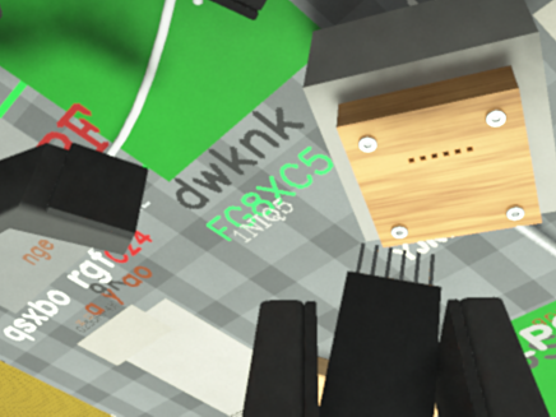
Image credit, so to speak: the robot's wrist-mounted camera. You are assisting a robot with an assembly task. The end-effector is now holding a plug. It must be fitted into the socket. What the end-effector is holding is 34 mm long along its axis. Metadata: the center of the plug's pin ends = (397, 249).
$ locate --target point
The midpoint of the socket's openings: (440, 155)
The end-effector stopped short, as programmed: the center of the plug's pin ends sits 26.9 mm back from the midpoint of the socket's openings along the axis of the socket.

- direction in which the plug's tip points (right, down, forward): [0.22, -0.61, 0.77]
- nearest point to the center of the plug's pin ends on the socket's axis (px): (452, 250)
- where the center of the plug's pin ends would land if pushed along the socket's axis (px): (394, 154)
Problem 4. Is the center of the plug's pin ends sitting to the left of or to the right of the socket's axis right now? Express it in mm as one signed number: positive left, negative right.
9.9
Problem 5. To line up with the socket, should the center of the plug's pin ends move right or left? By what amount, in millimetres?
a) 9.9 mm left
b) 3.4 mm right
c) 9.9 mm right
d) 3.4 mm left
c
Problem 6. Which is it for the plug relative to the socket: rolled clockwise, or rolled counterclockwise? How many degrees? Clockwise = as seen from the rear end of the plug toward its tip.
clockwise, 18°
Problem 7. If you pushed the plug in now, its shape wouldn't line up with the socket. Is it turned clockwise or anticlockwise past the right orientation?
It's turned clockwise past it.
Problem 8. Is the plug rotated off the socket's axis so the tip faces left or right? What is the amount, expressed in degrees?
right, 8°
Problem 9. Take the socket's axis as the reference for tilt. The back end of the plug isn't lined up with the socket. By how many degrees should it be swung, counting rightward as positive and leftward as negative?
+8°
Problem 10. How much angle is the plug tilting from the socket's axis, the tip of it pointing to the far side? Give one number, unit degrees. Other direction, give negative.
-1
